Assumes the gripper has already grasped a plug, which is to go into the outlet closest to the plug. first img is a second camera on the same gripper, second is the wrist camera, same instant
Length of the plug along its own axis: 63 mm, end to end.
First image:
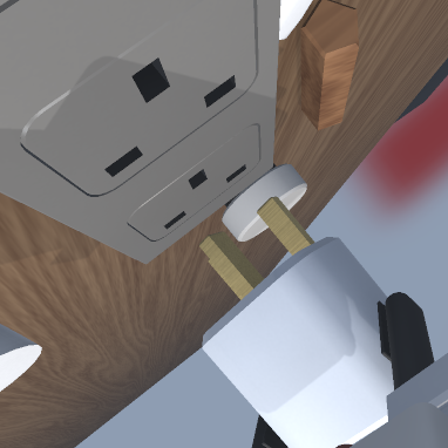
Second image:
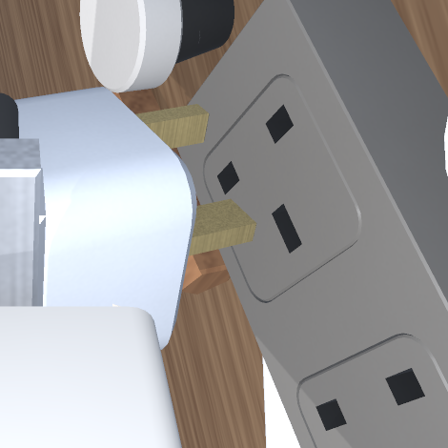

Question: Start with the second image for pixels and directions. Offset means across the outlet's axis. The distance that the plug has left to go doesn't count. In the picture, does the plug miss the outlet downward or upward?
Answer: It misses upward in the picture.

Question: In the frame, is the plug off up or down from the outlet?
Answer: up

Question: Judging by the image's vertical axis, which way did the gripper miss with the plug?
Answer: Up

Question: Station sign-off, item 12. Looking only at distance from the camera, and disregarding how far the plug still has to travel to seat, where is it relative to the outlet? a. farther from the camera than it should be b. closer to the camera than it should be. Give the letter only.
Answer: b

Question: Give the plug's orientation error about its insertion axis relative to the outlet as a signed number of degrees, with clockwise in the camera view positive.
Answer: -30.2°

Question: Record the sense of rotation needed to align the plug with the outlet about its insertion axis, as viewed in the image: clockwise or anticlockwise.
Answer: clockwise
